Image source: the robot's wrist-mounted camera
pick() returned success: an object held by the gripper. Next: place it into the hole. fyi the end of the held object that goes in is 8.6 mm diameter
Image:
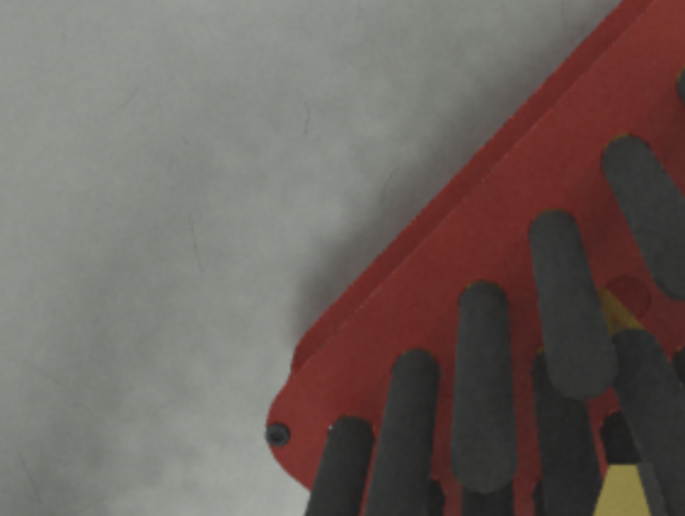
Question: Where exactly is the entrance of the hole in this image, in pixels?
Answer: (624, 300)
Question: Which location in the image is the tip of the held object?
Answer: (602, 291)
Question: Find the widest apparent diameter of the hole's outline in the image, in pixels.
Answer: 52 px
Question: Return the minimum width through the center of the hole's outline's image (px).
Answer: 49 px
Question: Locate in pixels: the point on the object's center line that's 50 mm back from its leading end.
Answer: (650, 395)
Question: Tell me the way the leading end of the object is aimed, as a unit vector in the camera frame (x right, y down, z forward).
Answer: [-0.04, -0.33, 0.94]
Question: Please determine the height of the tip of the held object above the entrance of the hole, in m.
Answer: 0.0078 m
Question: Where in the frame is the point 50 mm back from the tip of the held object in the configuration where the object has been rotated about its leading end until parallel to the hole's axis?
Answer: (634, 395)
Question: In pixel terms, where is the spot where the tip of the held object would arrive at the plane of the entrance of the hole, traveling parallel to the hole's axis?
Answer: (598, 278)
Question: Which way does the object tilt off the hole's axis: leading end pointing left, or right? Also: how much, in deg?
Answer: Left, 2.6°
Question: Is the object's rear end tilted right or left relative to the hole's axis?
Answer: Right
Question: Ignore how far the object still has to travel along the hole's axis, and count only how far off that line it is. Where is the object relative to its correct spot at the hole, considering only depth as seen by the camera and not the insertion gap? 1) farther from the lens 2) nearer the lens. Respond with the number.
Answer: 2
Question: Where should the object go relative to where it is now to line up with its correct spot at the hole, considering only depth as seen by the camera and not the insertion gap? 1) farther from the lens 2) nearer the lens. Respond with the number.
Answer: 1
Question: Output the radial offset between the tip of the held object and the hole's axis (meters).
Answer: 0.0067 m
